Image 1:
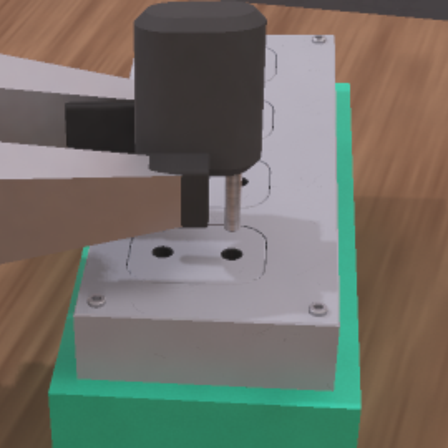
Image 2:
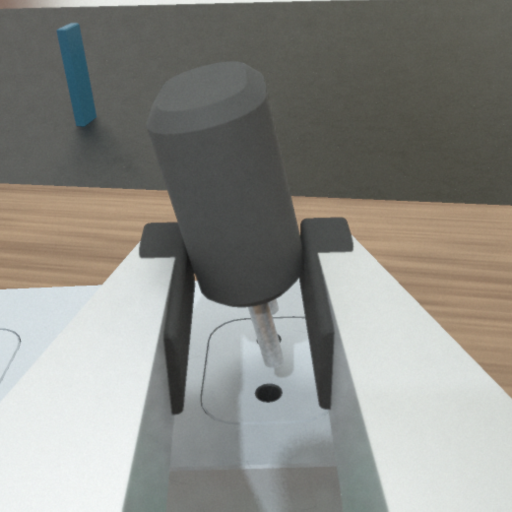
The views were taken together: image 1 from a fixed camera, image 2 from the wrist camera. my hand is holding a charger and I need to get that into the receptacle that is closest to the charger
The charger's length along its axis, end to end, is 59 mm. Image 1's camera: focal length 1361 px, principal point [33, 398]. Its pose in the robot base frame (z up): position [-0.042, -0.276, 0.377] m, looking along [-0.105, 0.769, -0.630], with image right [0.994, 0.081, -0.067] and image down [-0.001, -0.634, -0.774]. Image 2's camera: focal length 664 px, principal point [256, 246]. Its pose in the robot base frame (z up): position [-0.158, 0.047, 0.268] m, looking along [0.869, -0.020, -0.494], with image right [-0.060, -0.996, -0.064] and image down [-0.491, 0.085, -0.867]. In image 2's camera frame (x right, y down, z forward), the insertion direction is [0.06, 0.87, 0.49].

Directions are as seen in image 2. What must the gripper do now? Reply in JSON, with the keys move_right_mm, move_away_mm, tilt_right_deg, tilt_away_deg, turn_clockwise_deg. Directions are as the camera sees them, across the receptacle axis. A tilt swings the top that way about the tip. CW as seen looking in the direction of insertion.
{"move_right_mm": -1.3, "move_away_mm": 0.1, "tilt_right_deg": 9, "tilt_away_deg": 0, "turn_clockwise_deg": 3}
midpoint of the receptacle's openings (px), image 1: [197, 253]
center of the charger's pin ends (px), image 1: [196, 229]
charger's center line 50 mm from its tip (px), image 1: [199, 46]
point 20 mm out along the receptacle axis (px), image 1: [197, 190]
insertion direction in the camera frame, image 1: [0.07, 0.77, 0.63]
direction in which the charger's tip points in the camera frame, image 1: [0.05, 0.87, 0.50]
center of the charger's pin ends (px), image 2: [272, 335]
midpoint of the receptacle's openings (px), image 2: [268, 364]
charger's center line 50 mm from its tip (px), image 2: [216, 131]
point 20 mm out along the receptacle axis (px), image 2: [263, 293]
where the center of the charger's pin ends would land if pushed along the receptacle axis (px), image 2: [274, 364]
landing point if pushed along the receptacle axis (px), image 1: [196, 255]
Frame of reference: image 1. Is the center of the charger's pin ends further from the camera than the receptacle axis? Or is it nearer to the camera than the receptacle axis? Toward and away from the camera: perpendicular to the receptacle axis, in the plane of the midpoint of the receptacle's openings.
nearer
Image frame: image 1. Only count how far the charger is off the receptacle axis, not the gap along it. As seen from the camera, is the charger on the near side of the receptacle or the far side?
near
